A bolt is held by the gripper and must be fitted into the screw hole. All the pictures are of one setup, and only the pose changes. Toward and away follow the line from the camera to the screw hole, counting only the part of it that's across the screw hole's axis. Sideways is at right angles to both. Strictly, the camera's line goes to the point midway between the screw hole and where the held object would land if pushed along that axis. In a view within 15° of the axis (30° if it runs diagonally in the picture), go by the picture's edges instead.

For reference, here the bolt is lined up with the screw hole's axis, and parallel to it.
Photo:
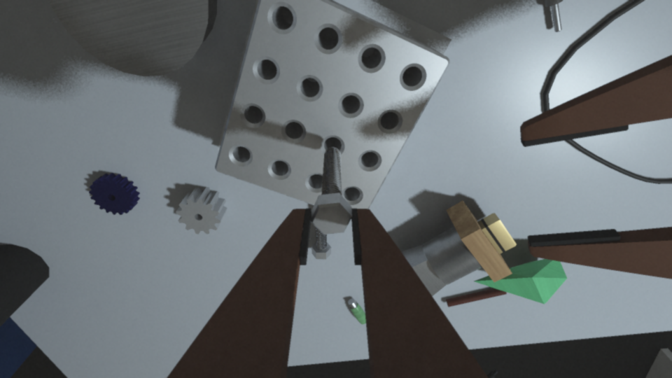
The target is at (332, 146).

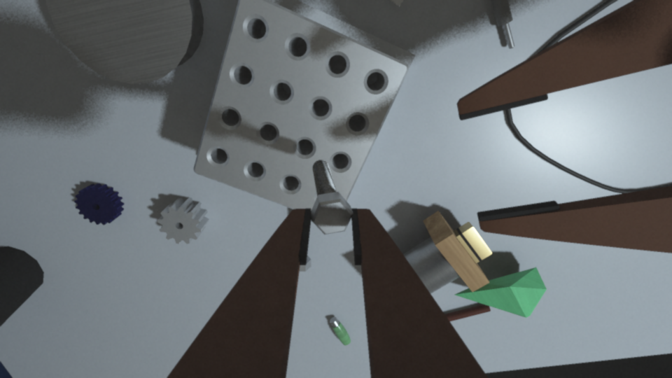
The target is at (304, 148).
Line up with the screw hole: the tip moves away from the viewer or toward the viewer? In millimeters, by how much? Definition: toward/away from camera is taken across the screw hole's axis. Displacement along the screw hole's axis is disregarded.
2.5 mm toward
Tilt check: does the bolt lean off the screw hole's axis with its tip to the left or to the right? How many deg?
6.5° left
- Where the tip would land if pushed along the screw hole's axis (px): (322, 155)
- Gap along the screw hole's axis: 23.6 mm

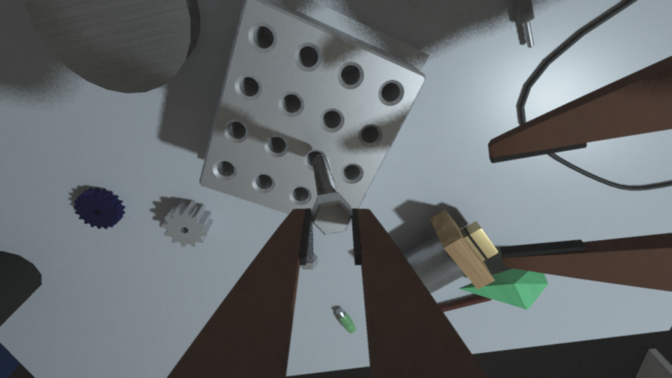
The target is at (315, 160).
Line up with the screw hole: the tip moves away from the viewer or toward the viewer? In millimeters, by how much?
4.5 mm away
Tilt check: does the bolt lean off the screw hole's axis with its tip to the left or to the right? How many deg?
4.8° left
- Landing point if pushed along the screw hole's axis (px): (320, 154)
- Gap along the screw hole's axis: 12.3 mm

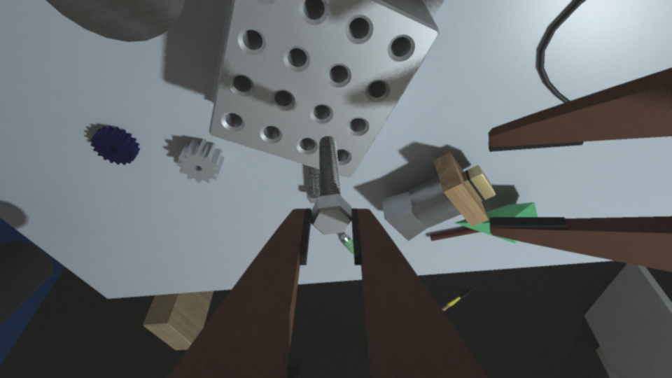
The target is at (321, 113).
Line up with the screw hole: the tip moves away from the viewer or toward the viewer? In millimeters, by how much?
0.2 mm toward
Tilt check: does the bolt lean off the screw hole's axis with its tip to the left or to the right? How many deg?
2.4° left
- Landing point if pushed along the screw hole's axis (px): (328, 114)
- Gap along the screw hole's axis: 29.3 mm

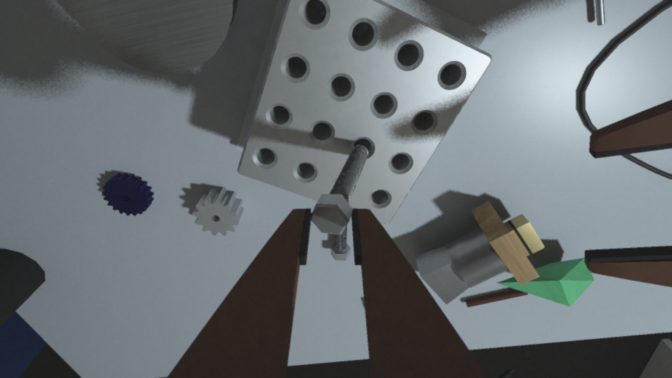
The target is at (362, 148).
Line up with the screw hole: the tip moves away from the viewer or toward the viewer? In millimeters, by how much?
0.7 mm toward
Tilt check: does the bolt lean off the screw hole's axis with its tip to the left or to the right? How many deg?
15.0° right
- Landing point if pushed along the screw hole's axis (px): (359, 150)
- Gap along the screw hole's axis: 3.2 mm

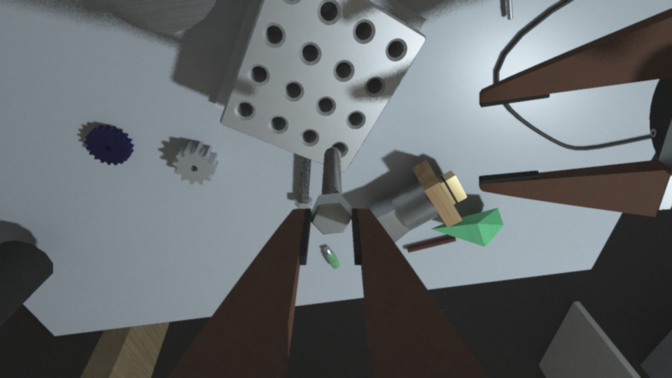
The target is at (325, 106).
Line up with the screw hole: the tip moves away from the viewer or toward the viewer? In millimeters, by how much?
5.6 mm toward
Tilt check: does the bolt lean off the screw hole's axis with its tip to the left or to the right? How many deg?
4.7° right
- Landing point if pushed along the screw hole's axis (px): (325, 113)
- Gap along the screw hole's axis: 61.5 mm

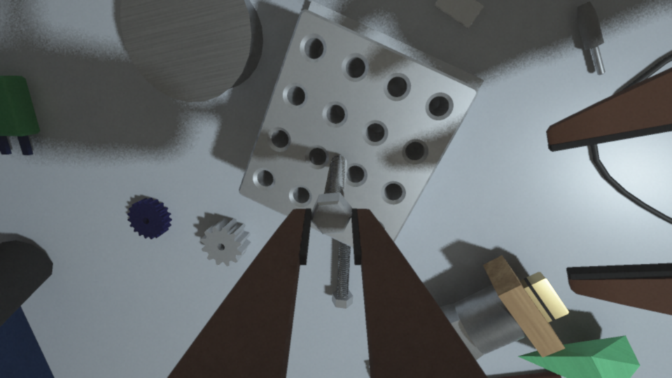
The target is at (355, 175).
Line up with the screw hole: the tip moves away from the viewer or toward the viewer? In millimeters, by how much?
3.1 mm away
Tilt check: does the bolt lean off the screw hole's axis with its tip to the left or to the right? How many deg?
8.0° left
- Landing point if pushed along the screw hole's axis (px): (339, 161)
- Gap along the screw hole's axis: 2.2 mm

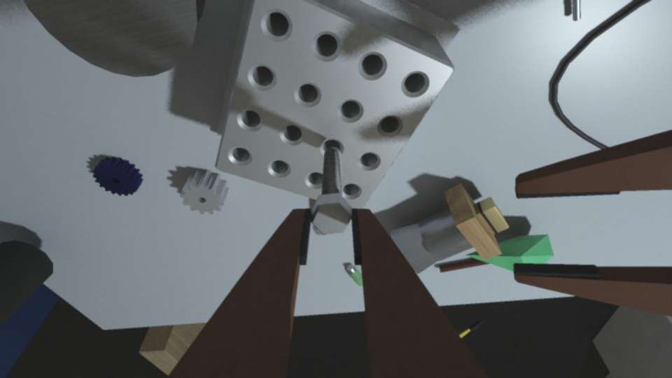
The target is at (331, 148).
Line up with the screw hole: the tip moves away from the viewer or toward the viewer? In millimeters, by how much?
2.9 mm away
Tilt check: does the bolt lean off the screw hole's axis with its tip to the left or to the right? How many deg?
0.0°
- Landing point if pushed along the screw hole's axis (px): (332, 145)
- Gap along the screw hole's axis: 10.0 mm
